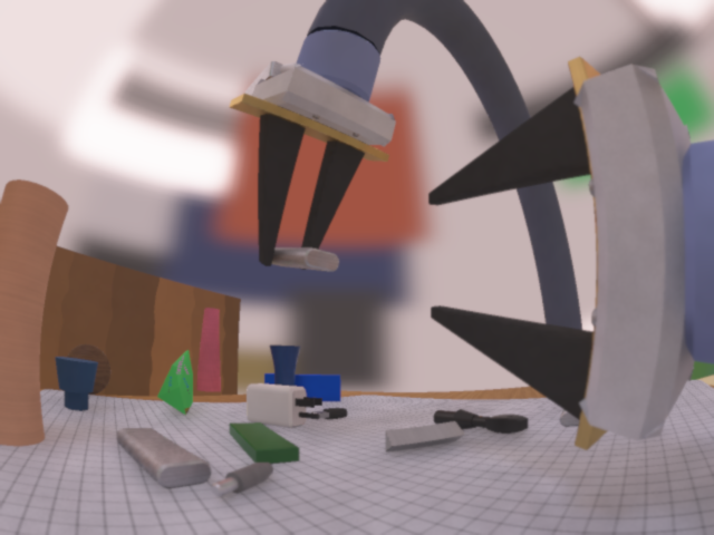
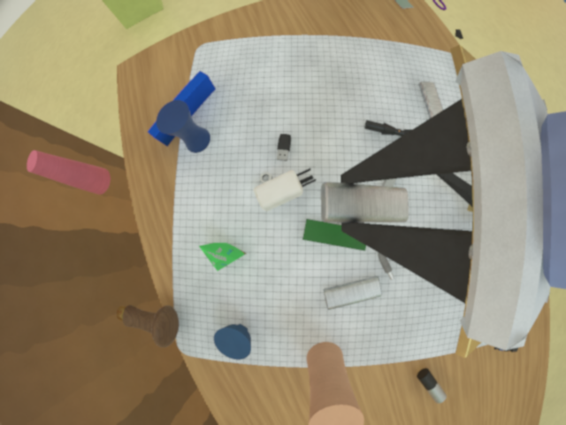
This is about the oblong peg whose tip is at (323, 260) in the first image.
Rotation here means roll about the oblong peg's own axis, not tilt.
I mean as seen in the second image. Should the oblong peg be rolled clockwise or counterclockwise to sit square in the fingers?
clockwise
